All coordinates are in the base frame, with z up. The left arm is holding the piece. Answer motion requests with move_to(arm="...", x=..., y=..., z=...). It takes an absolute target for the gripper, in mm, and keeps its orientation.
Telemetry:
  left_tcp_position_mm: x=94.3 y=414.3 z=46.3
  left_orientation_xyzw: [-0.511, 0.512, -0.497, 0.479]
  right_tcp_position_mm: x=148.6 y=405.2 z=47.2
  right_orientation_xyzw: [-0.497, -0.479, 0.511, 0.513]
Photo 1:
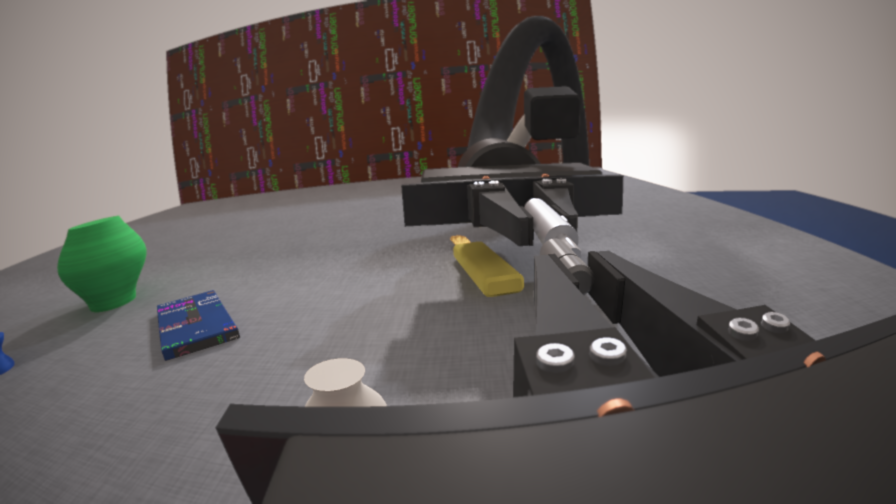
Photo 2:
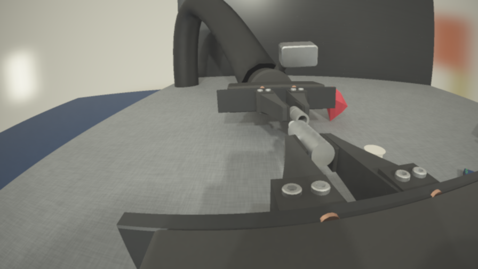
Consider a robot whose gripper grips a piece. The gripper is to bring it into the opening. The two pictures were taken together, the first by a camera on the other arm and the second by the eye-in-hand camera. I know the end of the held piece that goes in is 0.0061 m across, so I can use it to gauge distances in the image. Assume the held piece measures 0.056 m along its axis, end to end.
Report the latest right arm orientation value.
[-0.497, -0.479, 0.511, 0.513]
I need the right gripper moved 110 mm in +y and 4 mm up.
move_to(arm="right", x=148.6, y=515.2, z=51.2)
